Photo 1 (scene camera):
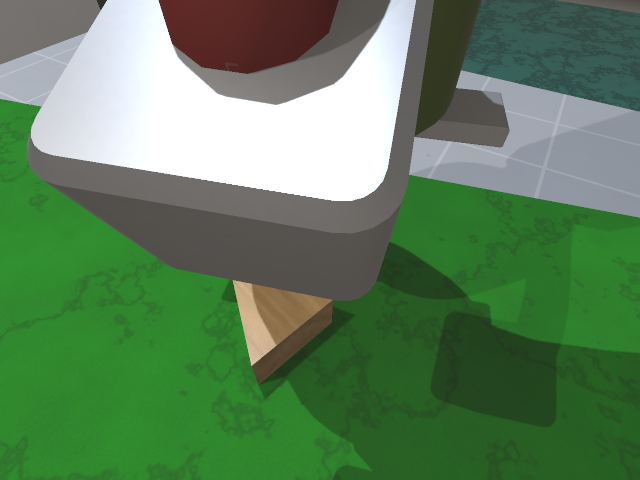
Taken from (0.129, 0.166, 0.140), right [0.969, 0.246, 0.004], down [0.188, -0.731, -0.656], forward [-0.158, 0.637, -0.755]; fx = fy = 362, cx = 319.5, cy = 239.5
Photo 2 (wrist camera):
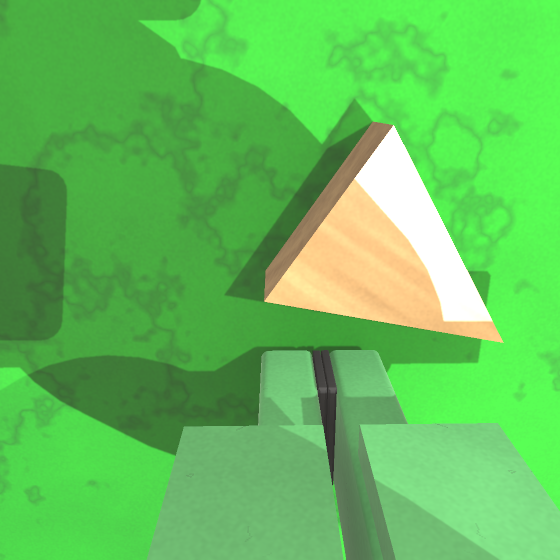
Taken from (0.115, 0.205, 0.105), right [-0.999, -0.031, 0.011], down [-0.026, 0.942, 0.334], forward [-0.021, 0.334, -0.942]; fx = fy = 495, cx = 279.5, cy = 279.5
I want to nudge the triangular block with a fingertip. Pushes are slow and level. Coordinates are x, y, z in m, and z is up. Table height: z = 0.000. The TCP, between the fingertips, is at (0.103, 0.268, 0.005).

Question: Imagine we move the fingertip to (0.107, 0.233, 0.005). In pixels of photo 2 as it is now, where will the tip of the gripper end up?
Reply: (310, 249)

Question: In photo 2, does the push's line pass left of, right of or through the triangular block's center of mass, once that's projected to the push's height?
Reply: Left of it

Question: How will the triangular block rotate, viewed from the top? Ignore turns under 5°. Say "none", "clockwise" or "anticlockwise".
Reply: clockwise

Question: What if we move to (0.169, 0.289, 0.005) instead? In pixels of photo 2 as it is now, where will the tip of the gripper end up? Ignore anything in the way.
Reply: (47, 461)

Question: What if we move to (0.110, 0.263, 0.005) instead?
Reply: (290, 372)

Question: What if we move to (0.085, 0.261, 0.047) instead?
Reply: (464, 507)
